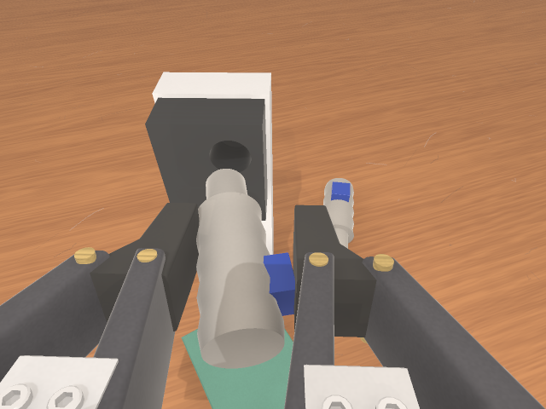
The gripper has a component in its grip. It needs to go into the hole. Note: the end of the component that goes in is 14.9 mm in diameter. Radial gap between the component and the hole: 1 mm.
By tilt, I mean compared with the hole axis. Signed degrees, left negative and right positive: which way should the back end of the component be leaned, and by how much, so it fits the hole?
-10°
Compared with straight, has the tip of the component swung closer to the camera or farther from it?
farther
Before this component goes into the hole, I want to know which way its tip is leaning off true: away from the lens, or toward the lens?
Away from the lens
